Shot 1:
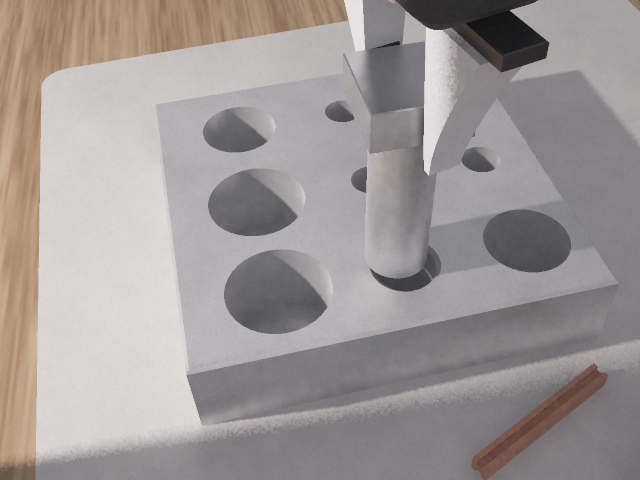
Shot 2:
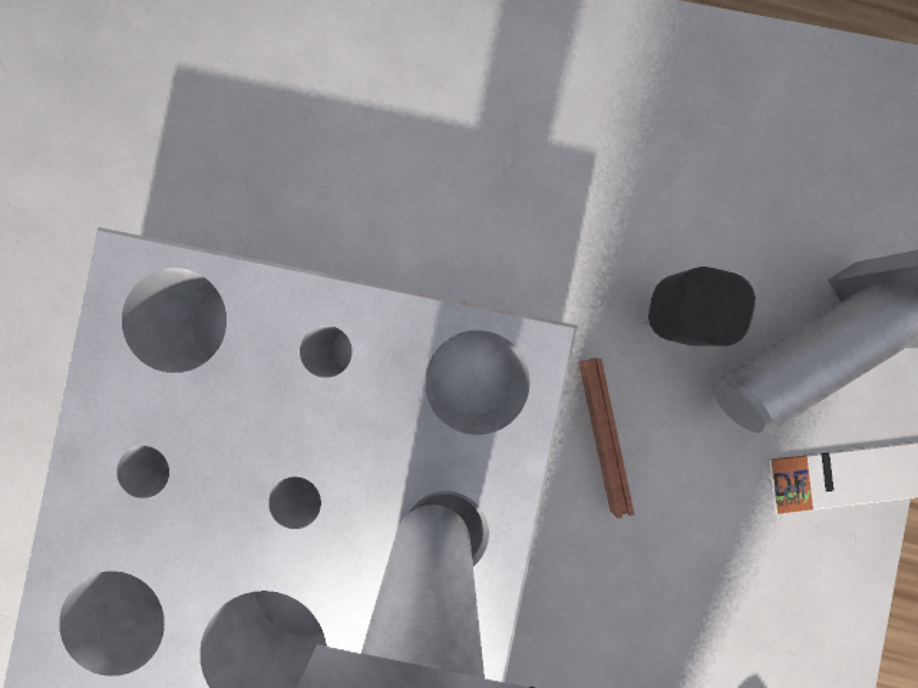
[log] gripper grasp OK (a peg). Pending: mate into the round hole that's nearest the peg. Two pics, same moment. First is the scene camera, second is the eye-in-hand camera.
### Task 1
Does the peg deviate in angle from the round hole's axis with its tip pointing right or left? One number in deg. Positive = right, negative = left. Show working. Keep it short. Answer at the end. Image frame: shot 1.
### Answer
Tip at [395, 257]
50 mm back along its center line: [401, 177]
If it were straight, that would be at [399, 177]
The difference has a component of 2.0 px right
At about 2.43 px/mm, that's 2.0 / 2.43 = 0.8 mm
Its tail end leans asin(0.8 / 50) = 1° that way, so its tip points left
Final answer: -1
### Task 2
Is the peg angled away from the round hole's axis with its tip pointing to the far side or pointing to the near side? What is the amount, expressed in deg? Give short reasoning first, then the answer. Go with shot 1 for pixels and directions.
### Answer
If it were straight, the peg would be seen about 42° from end-on
It's seen about 42° from end-on
Its tail end leans 42 - 42 = 0°
Final answer: 0°
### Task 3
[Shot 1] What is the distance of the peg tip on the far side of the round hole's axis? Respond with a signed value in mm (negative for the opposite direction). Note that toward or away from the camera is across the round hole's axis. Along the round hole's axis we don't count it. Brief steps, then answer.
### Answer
Shot 1: tip at [395, 257], round hole at [405, 264]
Shot 2: tip at [432, 540], round hole at [446, 533]
Let g be the gap along the axis, d the offset away from shot 1's camera, and s the offset to the right in shot 1
s ≈ -4.6 mm
In shot 1 it looks 2.7 mm out along the axis: 0.66 g + 0.75 d + 0.01 s = 2.7
In shot 2 it looks 2.3 mm out along the axis: 0.45 g - 0.44 d - 0.78 s = 2.3
Solving: g = 0.4 mm, d = 3.3 mm
Final answer: 3.3
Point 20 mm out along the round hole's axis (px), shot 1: [407, 234]
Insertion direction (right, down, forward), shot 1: [0.04, 0.68, 0.73]
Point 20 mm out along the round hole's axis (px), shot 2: [445, 563]
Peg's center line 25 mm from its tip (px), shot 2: [429, 579]
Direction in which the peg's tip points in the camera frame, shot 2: [-0.01, 0.02, 1.00]
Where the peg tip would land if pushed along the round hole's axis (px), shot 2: [432, 539]
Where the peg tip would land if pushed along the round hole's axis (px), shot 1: [395, 258]
